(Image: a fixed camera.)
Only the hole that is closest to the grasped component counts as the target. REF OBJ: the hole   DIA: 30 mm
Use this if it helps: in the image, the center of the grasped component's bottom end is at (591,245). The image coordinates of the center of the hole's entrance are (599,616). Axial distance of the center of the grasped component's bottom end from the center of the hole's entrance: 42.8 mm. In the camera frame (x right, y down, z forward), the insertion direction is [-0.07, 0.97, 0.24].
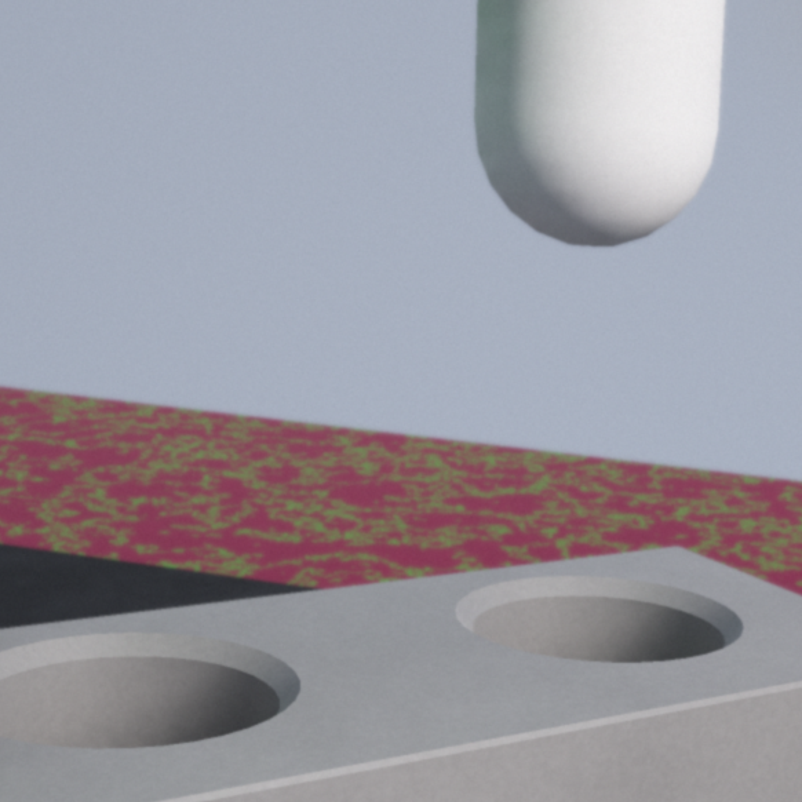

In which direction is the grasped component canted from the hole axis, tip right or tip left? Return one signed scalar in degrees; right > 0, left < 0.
1

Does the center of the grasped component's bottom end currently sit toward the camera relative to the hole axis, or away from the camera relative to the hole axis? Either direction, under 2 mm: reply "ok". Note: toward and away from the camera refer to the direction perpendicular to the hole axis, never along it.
away

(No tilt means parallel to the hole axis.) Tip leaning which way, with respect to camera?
Toward the camera.

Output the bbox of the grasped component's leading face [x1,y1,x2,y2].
[567, 243, 615, 246]

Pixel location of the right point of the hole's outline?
(726,623)

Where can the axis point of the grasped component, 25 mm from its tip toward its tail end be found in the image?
(600,18)

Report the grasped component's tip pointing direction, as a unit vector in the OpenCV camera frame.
[-0.04, 0.98, 0.21]

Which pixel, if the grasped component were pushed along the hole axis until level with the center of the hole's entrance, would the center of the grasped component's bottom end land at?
(569,603)

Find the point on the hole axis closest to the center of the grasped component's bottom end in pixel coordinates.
(623,250)
